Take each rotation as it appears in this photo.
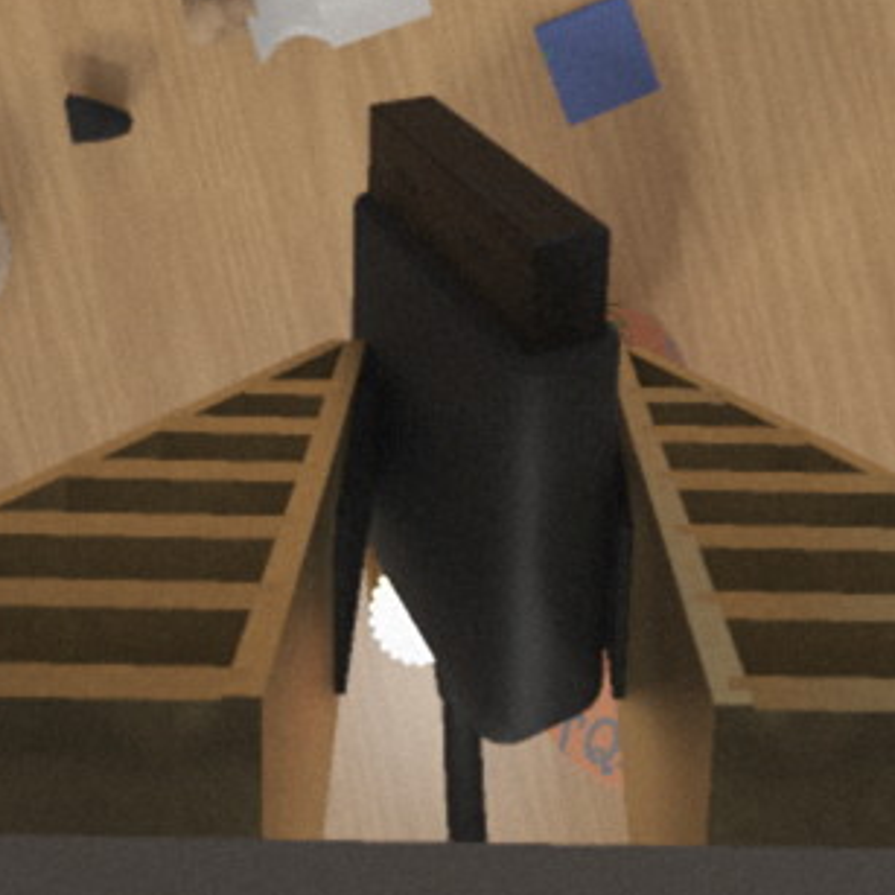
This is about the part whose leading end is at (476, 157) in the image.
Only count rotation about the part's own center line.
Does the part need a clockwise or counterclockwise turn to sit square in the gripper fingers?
Clockwise
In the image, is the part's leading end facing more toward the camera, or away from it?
Toward
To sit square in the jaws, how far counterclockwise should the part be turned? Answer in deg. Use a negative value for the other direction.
-28
